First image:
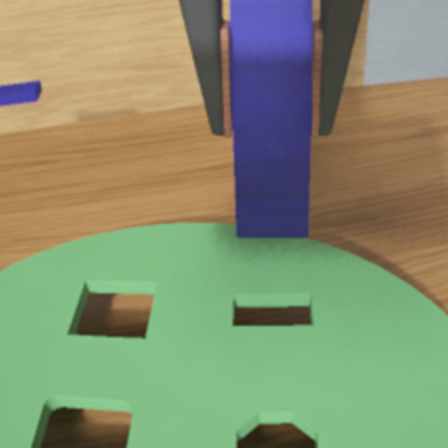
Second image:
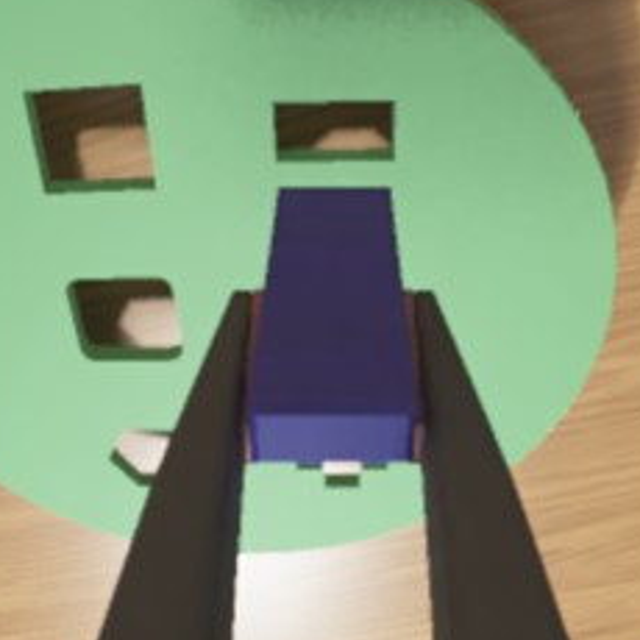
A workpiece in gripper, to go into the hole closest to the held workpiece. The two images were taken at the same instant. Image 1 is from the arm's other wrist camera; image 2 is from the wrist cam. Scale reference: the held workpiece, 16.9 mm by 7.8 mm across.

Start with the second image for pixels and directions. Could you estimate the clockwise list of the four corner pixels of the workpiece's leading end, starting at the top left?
(284, 189), (384, 189), (383, 224), (285, 224)
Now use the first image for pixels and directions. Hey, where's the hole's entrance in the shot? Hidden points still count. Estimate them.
(272, 309)
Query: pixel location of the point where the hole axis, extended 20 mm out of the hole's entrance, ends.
(272, 253)
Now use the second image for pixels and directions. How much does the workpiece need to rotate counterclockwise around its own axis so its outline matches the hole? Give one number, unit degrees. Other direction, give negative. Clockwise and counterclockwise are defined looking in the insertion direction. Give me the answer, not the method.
1
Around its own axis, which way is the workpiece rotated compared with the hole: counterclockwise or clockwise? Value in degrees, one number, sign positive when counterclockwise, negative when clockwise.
-1
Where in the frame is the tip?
(334, 207)
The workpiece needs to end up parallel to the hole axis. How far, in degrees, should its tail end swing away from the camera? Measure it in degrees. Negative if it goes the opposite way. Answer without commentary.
9
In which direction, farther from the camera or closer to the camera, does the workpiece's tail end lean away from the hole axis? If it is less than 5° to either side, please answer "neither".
Closer
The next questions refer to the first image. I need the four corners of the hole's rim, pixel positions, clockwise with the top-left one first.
(233, 294), (310, 293), (313, 325), (232, 326)
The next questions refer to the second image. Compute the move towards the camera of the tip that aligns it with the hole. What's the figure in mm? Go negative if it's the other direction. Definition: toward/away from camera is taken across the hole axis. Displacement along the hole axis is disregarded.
-1
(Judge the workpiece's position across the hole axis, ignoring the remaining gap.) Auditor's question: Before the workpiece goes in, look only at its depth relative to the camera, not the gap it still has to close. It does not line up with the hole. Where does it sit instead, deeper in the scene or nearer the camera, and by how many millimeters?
Nearer the camera, 1 mm
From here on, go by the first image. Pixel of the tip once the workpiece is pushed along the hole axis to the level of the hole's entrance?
(272, 307)
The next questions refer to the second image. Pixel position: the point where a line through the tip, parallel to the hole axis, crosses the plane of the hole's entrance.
(334, 127)
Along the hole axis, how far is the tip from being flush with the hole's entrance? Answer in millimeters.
26 mm
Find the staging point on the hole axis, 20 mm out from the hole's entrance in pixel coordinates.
(334, 191)
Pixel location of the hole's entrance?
(334, 131)
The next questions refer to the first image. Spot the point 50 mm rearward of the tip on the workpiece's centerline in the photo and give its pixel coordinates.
(271, 21)
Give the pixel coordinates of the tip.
(272, 232)
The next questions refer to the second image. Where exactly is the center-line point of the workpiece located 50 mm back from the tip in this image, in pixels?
(332, 401)
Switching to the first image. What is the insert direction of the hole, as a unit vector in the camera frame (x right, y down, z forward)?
[0.00, 0.87, 0.50]
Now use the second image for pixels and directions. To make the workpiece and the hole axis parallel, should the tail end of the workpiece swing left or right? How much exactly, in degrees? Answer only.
0°
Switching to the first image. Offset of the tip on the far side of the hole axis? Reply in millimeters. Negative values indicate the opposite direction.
1
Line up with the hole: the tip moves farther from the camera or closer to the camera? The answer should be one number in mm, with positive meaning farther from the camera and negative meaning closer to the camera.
-1
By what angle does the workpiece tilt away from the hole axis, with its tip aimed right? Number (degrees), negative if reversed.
0
